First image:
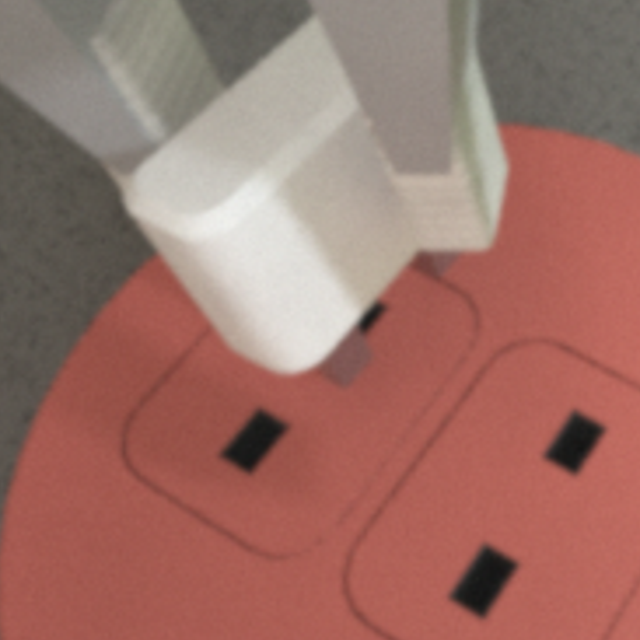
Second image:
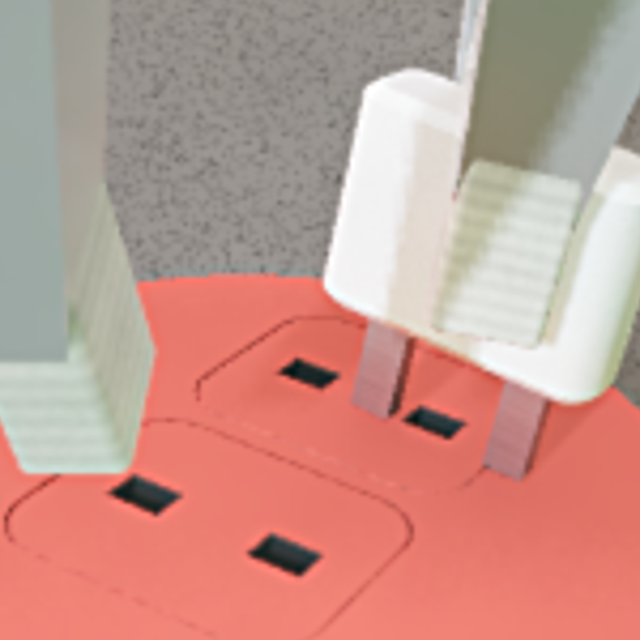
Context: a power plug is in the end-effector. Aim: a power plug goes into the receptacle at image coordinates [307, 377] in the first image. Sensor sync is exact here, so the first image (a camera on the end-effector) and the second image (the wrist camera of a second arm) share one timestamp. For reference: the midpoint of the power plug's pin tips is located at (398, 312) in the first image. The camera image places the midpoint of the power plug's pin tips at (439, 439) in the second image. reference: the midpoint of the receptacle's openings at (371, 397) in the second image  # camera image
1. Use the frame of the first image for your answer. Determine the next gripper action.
Tilt the power plug's rear end 2.2° right and 6.4° down in the image, pivoting on its tip. Move the power plug 12.0 mm left and 10.3 mm down in the image. Then push it straight in.
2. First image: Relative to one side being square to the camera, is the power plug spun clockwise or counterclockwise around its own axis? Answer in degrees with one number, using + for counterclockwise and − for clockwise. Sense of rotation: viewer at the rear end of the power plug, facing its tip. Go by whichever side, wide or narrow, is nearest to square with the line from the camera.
+31.0
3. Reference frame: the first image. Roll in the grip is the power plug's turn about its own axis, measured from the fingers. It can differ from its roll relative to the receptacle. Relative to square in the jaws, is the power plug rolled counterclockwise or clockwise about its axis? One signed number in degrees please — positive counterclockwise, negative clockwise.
-27.1
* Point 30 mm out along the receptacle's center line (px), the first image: (231, 284)
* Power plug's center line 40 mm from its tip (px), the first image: (315, 138)
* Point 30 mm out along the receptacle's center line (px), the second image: (391, 218)
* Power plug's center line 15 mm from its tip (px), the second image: (463, 350)
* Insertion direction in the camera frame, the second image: [-0.15, 0.86, 0.49]
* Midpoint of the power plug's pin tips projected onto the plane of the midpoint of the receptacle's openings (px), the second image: (438, 447)
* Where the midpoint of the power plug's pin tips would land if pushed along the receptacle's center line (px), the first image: (400, 316)
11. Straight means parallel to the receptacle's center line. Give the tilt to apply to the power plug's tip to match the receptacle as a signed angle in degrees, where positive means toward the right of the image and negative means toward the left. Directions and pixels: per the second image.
+6.3°
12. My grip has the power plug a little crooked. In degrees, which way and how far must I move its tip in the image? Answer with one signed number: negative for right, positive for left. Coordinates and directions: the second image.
-6.3°
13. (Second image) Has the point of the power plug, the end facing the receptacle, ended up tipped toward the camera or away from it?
Toward the camera
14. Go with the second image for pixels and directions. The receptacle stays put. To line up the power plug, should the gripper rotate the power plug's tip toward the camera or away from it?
Rotate the tip 2.5° away from the camera.
